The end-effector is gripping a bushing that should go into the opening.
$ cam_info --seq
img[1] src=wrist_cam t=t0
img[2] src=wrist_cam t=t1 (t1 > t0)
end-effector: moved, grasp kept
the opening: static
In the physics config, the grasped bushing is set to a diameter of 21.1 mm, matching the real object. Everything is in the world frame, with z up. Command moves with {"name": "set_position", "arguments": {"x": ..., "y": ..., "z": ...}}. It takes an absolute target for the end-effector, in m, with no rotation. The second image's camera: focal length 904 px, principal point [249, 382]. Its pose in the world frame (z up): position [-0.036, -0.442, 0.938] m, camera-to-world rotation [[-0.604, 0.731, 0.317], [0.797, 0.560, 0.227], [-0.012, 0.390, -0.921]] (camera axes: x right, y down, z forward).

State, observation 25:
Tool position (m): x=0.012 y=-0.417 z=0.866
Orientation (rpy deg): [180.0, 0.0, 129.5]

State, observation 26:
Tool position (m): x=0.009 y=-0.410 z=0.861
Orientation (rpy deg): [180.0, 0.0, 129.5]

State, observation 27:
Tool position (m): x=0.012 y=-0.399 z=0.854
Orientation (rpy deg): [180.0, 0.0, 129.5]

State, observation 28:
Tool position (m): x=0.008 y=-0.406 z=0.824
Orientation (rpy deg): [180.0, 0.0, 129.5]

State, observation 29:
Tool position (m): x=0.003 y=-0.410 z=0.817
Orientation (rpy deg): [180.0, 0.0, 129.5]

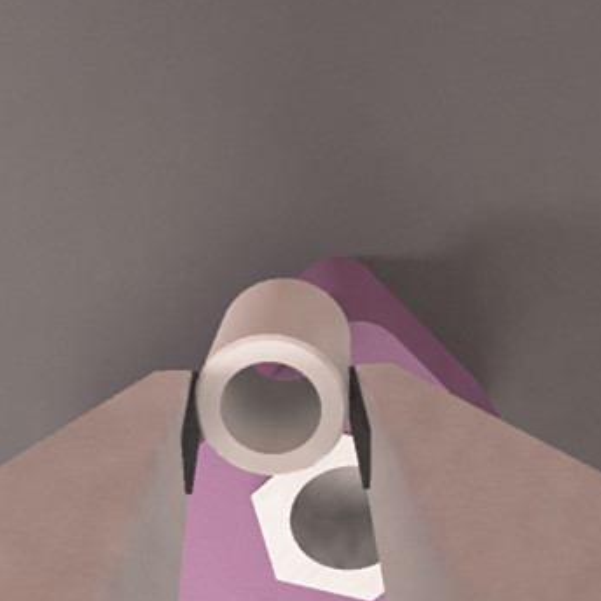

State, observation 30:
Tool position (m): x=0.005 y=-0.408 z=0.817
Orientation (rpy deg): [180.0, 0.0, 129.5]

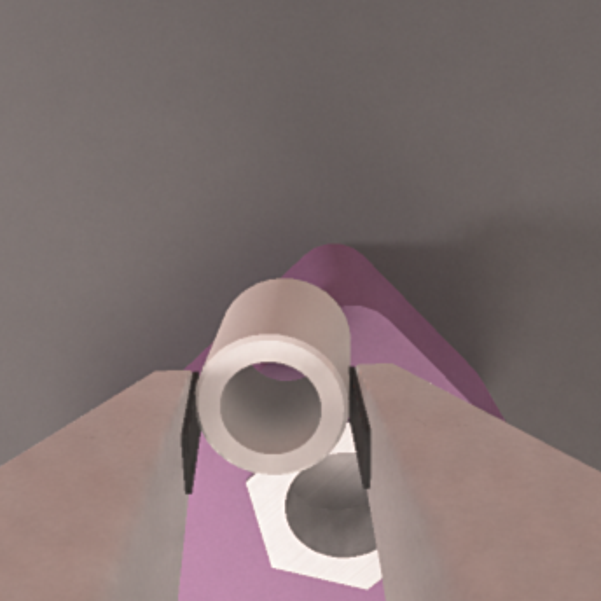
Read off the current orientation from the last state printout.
[180.0, 0.0, 129.5]

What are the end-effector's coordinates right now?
x=0.005 y=-0.408 z=0.817

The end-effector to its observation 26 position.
{"name": "set_position", "arguments": {"x": 0.009, "y": -0.410, "z": 0.861}}

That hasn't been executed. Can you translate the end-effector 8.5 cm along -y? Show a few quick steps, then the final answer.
Now at x=0.005 y=-0.408 z=0.817
Move by x=0.000 y=-0.085 z=0.000
x: 0.005 + 0.000 = 0.005
y: -0.408 - 0.085 = -0.493
z: 0.817 + 0.000 = 0.817
Answer: {"name": "set_position", "arguments": {"x": 0.005, "y": -0.493, "z": 0.817}}

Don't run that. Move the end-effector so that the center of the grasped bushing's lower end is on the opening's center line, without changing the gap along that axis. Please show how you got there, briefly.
Now at x=0.005 y=-0.408 z=0.817
Move by x=0.019 y=0.029 z=0.000
x: 0.005 + 0.019 = 0.024
y: -0.408 + 0.029 = -0.379
z: 0.817 + 0.000 = 0.817
Answer: {"name": "set_position", "arguments": {"x": 0.024, "y": -0.379, "z": 0.817}}
